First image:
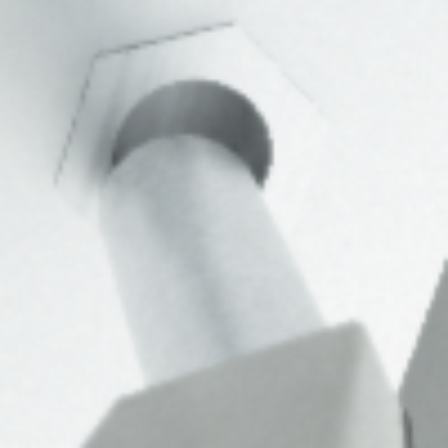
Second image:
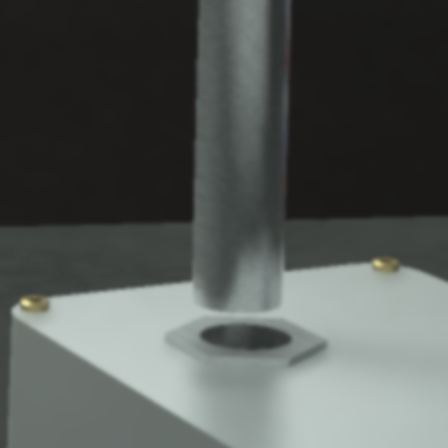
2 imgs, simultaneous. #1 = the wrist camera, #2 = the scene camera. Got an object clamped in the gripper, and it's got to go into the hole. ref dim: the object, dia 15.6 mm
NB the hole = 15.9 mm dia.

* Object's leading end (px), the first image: [179, 211]
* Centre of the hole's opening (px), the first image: [193, 156]
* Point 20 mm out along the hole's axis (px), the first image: [224, 226]
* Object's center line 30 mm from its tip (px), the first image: [229, 337]
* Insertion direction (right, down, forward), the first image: [-0.25, -0.32, 0.92]
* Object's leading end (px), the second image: [237, 301]
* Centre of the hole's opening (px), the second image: [245, 336]
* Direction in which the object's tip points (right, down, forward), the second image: [-0.02, 1.00, 0.02]
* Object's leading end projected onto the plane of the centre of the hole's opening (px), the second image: [236, 329]
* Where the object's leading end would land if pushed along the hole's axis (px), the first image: [173, 194]
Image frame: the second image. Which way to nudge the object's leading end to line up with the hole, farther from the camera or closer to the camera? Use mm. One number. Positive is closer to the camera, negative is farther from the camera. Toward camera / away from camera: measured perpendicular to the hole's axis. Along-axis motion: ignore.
4.1
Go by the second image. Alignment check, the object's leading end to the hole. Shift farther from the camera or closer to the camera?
Closer
